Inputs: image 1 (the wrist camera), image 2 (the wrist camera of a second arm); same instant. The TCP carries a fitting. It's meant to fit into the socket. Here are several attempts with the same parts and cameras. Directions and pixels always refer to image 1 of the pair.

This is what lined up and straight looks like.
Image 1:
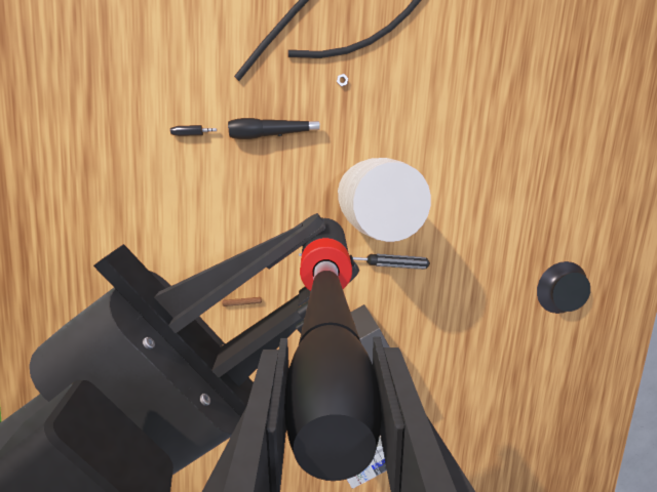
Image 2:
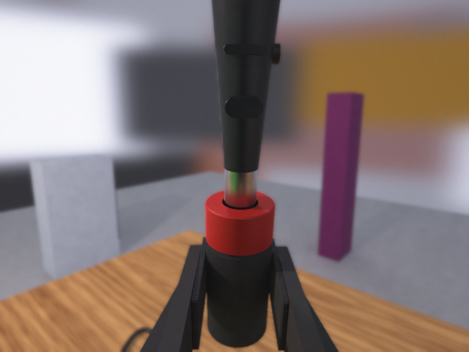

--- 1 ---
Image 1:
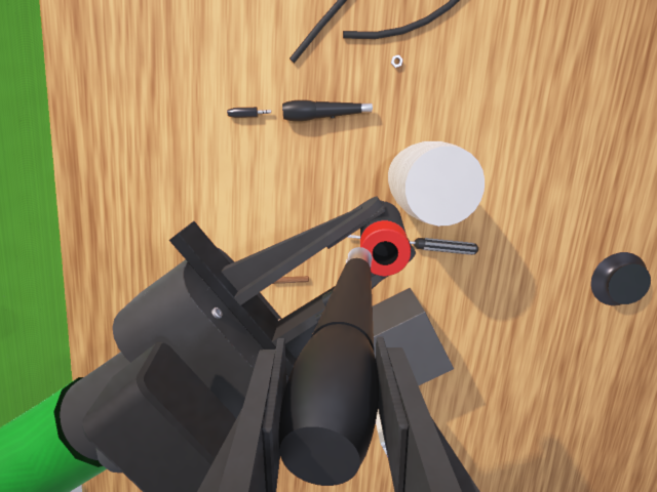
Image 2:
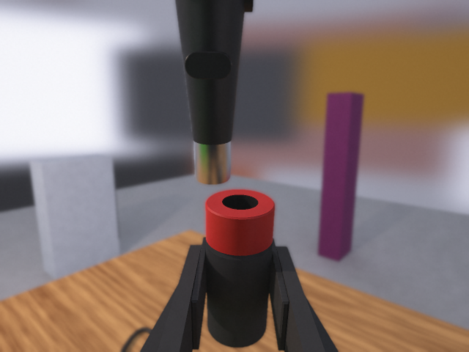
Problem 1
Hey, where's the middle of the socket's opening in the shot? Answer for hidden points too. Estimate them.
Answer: (385, 253)
